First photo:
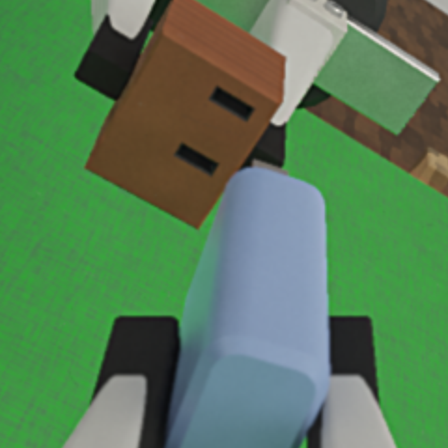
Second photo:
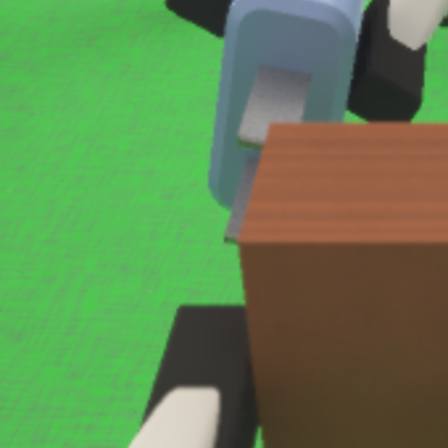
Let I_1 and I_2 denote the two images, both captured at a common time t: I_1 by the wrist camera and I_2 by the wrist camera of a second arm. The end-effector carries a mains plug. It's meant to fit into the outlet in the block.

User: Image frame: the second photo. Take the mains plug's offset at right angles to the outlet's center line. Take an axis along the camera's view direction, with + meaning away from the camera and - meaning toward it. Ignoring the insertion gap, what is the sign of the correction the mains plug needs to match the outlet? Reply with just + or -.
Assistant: -
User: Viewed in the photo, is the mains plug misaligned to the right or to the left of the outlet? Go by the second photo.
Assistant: Left
